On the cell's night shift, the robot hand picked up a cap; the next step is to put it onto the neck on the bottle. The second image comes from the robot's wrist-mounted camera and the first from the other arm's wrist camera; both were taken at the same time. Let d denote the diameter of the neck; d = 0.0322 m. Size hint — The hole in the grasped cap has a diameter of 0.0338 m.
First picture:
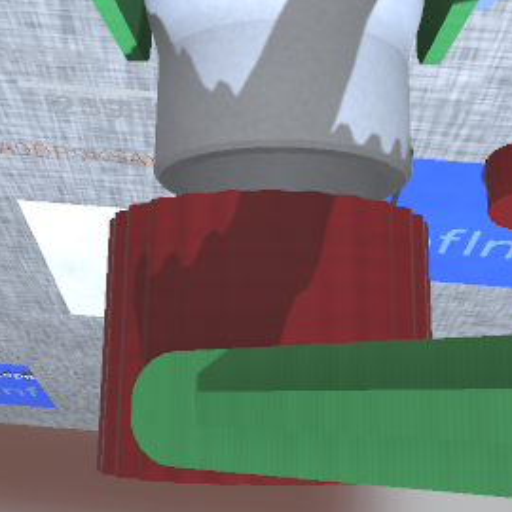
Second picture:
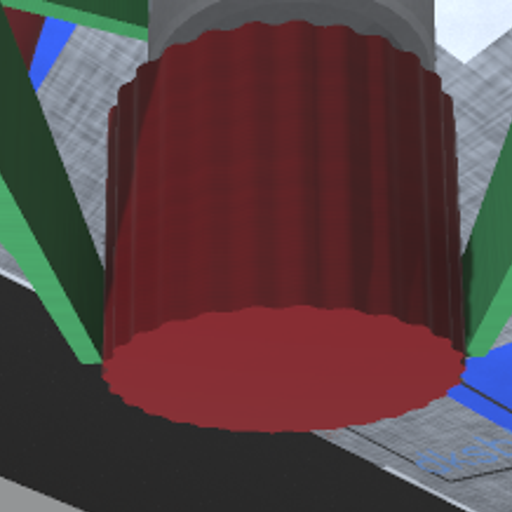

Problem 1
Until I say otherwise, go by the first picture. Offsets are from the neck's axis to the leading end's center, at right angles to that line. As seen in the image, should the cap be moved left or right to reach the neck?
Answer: Right
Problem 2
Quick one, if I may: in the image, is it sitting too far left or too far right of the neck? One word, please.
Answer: left
